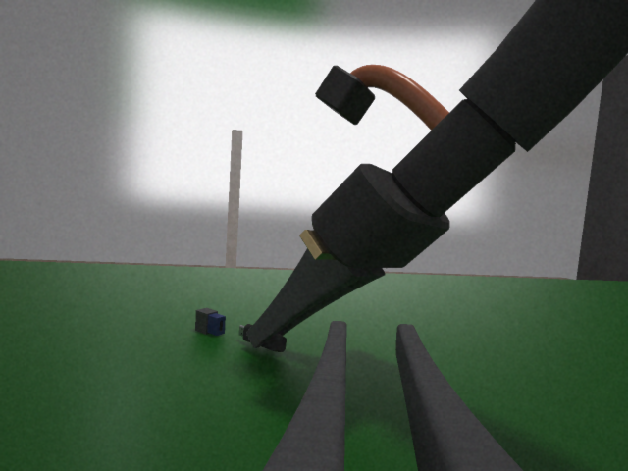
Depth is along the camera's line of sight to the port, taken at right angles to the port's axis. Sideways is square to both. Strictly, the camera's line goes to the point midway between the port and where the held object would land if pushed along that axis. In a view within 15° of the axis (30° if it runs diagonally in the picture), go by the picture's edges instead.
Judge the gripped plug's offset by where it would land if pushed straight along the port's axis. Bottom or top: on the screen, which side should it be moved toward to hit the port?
bottom

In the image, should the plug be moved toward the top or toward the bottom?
Bottom

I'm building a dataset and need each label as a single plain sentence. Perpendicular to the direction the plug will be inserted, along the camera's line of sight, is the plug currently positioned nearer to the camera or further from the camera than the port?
It is positioned further from the camera.
